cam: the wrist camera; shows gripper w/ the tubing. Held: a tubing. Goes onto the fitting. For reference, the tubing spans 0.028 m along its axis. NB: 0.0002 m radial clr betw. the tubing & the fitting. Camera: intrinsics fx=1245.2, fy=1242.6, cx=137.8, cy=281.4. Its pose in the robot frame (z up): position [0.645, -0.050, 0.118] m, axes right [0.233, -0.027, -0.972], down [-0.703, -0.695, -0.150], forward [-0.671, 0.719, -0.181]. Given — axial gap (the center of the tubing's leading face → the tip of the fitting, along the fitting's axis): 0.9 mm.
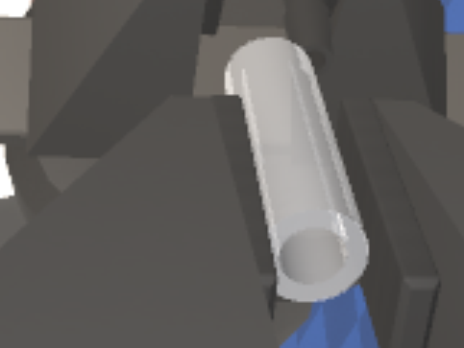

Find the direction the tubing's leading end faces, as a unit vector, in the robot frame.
[-0.15, 0.99, -0.04]

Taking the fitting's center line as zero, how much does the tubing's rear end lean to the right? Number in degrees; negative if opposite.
+4

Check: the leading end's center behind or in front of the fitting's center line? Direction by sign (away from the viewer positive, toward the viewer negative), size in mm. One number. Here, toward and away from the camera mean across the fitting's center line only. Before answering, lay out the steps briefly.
Leading end at [268, 76], fitting at [313, 60]
Gap along the axis ≈ 0.9 mm
Pushed straight on, it lands at [267, 71]
Its miss has a component of 2.7 px away from the viewer
Scale that way ≈ 9.7 px/mm
Offset = 2.7 / 9.7 = 0.3 mm
So: +0.3

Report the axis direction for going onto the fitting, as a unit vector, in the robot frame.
[0.00, 1.00, -0.04]

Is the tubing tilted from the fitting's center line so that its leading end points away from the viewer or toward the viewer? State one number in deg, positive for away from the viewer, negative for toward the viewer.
+8

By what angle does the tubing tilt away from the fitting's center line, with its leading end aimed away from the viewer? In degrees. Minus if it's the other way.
+8

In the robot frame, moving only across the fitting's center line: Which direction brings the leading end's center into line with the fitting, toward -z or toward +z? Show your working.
Move to the right ≈ 4.0 mm, along [0.42, -0.04, -0.91]
Move away from the viewer ≈ -0.3 mm, along [-0.91, -0.02, -0.42]
z: 4.0 × -0.91 + -0.3 × -0.42 = -3.5 mm
So: -z

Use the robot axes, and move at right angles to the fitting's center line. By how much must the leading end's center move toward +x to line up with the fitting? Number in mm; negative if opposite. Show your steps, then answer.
Move to the right ≈ 4.0 mm, along [0.42, -0.04, -0.91]
Move away from the viewer ≈ -0.3 mm, along [-0.91, -0.02, -0.42]
x: 4.0 × 0.42 + -0.3 × -0.91 = 2.0 mm
So: +2.0

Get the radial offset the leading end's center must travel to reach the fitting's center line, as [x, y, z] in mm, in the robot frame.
[1.9, -0.1, -3.5]
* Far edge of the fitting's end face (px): [315, 76]
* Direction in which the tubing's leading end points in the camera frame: [-0.02, -0.58, 0.82]
